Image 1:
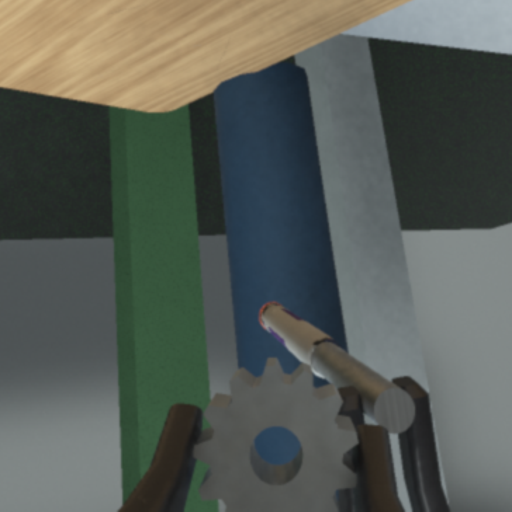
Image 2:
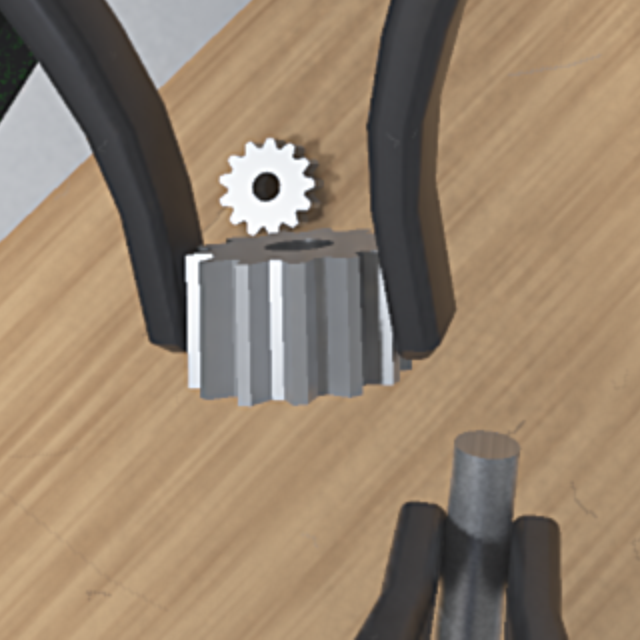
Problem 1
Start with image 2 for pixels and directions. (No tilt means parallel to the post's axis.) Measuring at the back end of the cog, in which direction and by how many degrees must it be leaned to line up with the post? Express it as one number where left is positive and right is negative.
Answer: -8°
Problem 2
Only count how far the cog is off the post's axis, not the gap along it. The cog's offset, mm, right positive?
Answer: -21.5 mm
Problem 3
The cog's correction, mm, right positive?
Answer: 21.5 mm
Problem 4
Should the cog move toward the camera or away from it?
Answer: toward
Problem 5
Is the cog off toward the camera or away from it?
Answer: away
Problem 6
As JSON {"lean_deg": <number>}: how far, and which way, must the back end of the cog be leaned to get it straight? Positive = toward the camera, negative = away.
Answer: {"lean_deg": 5}
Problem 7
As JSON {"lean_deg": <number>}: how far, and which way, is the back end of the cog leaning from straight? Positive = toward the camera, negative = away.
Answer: {"lean_deg": -5}
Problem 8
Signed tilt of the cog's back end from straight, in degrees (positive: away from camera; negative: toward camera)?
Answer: +5°
